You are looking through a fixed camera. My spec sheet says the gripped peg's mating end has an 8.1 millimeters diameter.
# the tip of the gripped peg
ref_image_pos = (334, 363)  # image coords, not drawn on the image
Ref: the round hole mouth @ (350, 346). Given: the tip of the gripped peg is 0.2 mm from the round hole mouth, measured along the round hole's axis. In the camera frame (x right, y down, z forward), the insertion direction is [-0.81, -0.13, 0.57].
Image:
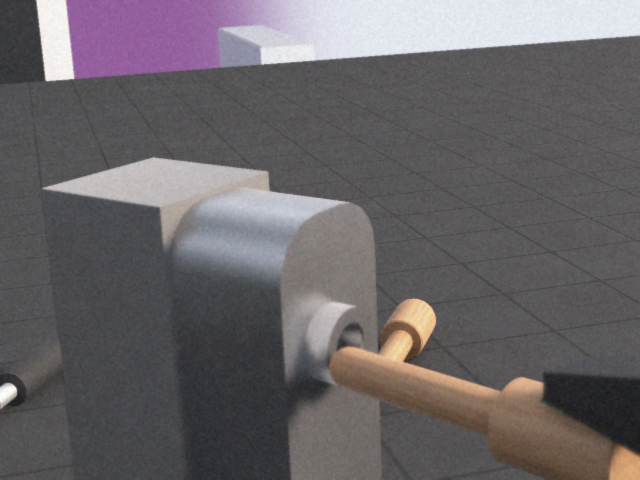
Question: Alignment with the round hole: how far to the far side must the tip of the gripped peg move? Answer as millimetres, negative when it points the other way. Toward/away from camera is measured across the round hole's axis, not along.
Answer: 5
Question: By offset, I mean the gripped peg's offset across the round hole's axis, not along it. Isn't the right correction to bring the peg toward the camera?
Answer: No
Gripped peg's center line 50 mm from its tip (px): (561, 435)
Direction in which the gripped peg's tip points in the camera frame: [-0.74, -0.16, 0.65]
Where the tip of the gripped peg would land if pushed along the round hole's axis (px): (333, 363)
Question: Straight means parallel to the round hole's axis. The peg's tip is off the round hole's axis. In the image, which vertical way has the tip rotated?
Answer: Up
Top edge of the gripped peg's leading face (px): (336, 354)
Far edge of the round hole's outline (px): (361, 349)
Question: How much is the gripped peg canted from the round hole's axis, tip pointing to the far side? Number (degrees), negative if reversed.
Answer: 6
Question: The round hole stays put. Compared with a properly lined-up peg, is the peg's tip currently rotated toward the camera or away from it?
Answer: The tip is rotated 6° away from the camera.
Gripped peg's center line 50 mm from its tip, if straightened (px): (577, 421)
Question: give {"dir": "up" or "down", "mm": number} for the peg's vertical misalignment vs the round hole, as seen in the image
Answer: {"dir": "down", "mm": 4}
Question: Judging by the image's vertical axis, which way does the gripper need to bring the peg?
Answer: Up
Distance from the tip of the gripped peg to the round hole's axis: 6 mm
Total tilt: 7°
